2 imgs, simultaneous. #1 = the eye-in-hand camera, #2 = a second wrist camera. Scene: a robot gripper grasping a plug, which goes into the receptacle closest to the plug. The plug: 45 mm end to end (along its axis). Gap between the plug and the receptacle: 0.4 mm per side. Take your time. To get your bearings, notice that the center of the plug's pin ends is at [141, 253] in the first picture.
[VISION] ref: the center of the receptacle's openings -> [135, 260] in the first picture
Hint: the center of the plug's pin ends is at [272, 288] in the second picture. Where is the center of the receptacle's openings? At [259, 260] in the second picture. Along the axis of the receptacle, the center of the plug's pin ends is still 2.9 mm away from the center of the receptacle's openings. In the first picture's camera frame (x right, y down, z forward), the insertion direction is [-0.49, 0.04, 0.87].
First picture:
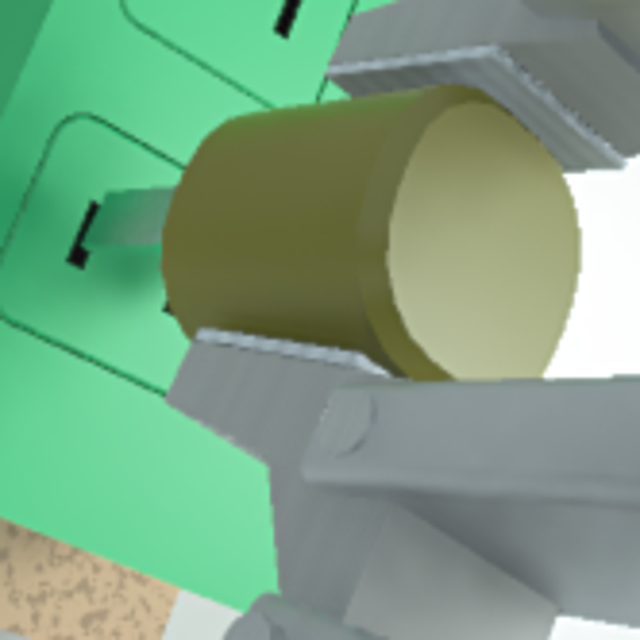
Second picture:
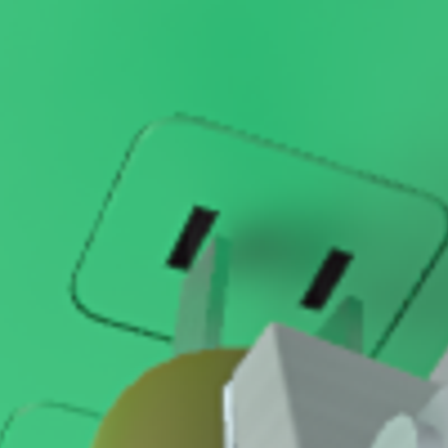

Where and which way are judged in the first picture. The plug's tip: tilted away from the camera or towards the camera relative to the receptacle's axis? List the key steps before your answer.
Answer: If it were straight, the plug would be seen about 30° from end-on
It's seen about 36° from end-on
Its rear end leans 36 - 30 = 6° away from the camera, so its tip points towards the camera
=> Towards
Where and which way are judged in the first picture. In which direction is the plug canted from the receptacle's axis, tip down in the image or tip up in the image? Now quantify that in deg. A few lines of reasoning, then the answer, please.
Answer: Tip at [141, 253]
30 mm back along its center line: [351, 250]
If it were straight, that would be at [322, 267]
The difference has a component of 18.9 px up in the image
At about 11.9 px/mm, that's 18.9 / 11.9 = 1.6 mm
Its rear end leans asin(1.6 / 30) = 3° that way, so its tip points down in the image
=> Down, 3°
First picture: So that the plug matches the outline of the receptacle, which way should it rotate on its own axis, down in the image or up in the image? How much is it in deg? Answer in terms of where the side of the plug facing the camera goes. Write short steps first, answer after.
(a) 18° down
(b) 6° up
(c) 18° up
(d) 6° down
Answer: Across its tip, its midline runs from [129, 280] to [153, 227]
Matched to the receptacle, that would run from [131, 281] to [151, 225]
So it's rolled about 6° up in the image
=> d
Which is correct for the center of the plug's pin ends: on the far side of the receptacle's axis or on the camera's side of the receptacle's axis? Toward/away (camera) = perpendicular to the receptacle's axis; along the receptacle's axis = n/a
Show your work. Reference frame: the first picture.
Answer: The first picture: tip at [141, 253], receptacle at [135, 260]
The second picture: tip at [272, 288], receptacle at [259, 260]
Let g be the gap along the axis, d the offset away from the first picture's camera, and s the offset downward in the first picture
s ≈ -0.7 mm
In the first picture it looks 0.6 mm out along the axis: 0.5 g + 0.87 d = 0.6
In the second picture it looks 2.5 mm out along the axis: 0.63 g - 0.09 d - 0.77 s = 2.5
Solving: g = 3.0 mm, d = -1.0 mm
=> Camera's side
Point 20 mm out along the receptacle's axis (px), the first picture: [243, 269]
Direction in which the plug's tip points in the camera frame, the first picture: [-0.59, 0.08, 0.81]
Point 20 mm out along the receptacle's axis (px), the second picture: [272, 422]
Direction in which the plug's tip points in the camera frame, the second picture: [0.08, -0.70, 0.71]
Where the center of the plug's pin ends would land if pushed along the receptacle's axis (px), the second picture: [270, 267]
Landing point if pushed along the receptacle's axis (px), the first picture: [127, 252]
